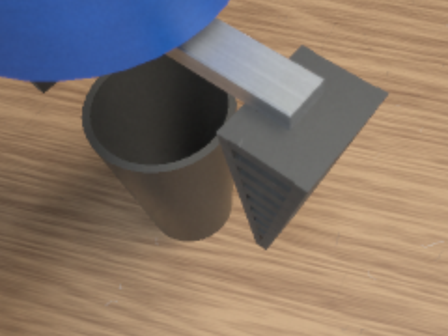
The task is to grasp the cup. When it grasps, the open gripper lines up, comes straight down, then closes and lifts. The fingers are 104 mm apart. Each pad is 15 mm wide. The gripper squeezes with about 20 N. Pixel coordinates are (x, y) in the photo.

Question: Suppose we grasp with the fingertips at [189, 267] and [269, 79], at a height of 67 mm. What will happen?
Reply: A finger catches its edge, and pushes it aside.
